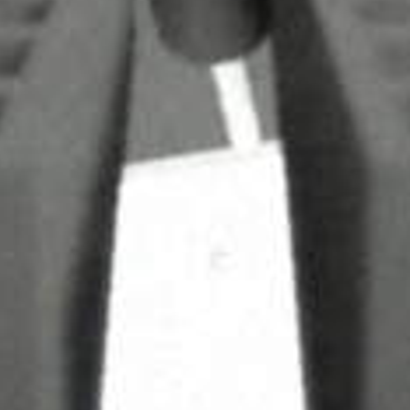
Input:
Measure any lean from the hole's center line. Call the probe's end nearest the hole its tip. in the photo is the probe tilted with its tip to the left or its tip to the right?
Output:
right
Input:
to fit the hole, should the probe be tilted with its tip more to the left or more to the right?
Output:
left
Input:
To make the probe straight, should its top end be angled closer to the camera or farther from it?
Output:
It should be angled closer to the camera.
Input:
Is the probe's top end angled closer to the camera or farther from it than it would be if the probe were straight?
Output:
It's angled farther from the camera.
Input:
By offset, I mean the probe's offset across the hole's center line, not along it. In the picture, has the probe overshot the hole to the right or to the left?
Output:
It has overshot to the right.
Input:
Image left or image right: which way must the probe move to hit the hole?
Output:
Image left
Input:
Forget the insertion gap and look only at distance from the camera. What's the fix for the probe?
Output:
Move it toward the camera.
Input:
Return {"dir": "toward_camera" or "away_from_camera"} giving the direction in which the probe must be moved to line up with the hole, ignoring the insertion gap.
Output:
{"dir": "toward_camera"}
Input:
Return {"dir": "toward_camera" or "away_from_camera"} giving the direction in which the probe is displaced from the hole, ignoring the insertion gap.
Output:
{"dir": "away_from_camera"}
